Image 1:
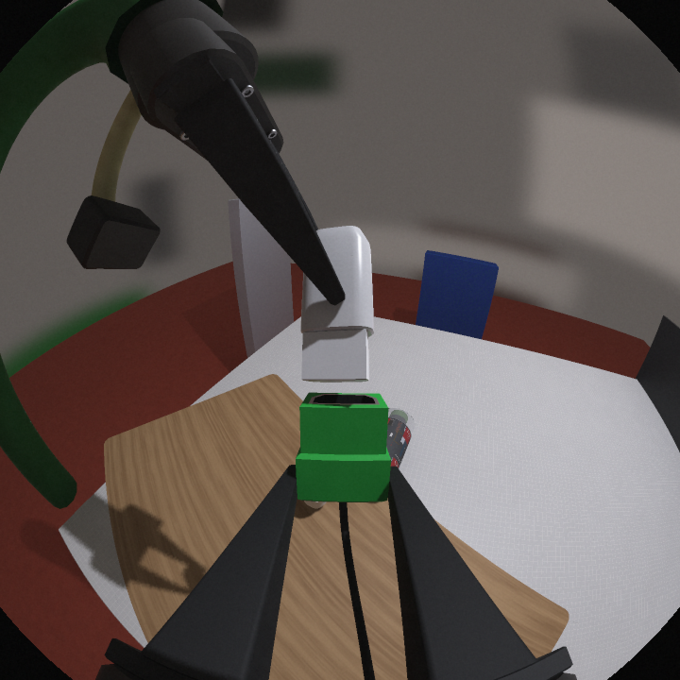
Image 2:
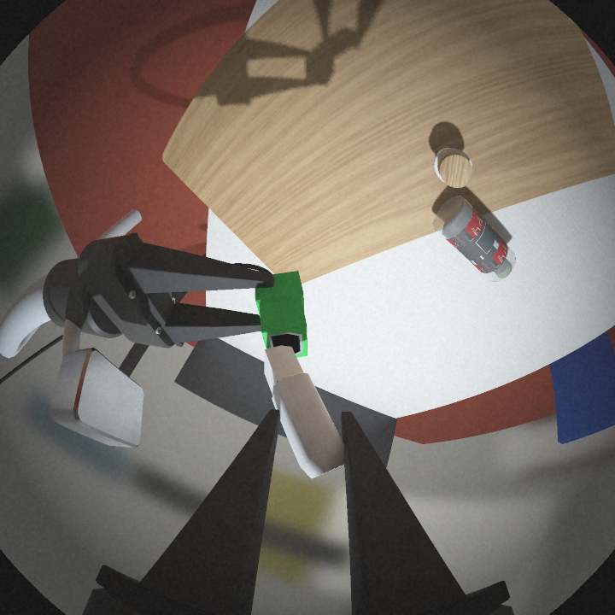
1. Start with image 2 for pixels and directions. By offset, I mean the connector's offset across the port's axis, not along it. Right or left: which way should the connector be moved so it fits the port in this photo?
right
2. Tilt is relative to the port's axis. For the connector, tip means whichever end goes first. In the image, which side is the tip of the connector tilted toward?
Left
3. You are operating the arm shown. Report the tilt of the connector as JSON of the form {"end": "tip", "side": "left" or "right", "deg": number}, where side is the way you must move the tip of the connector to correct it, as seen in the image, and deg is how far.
{"end": "tip", "side": "right", "deg": 13}
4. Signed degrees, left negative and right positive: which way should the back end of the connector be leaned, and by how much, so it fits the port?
-13°
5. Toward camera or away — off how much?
2.0 mm toward the camera.
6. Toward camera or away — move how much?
2.0 mm away from the camera.
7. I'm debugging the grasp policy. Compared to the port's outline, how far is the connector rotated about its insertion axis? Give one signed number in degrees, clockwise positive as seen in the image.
11°
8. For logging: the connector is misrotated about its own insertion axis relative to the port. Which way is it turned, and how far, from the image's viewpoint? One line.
clockwise 11 degrees
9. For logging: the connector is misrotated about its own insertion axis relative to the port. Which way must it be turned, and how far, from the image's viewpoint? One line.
counterclockwise 11 degrees
